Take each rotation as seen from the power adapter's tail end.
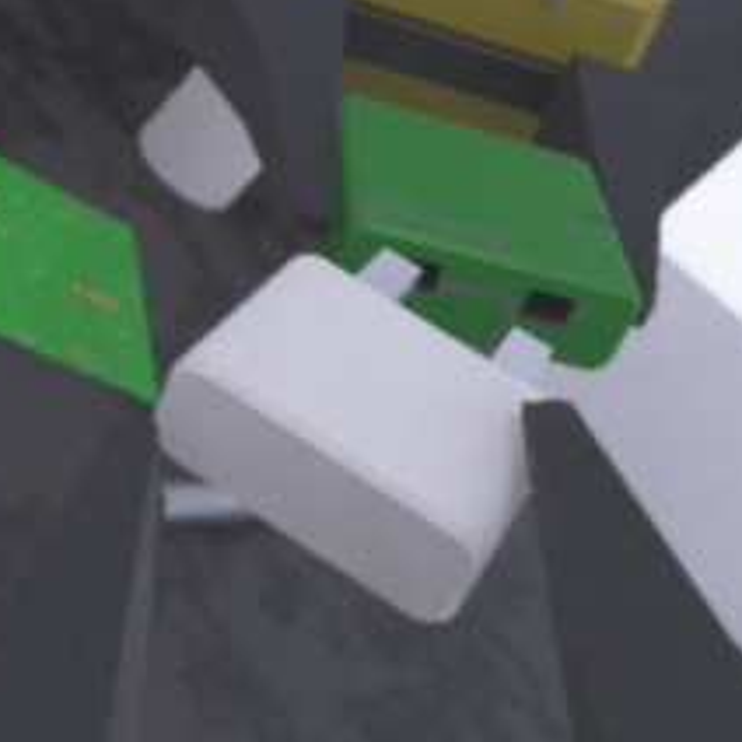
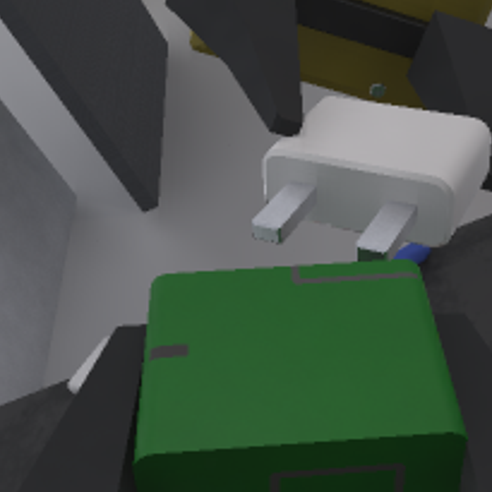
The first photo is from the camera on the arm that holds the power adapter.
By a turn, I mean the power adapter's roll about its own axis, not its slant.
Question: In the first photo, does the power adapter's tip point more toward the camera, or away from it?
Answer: away
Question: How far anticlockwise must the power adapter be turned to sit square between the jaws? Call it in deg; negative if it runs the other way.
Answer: 23
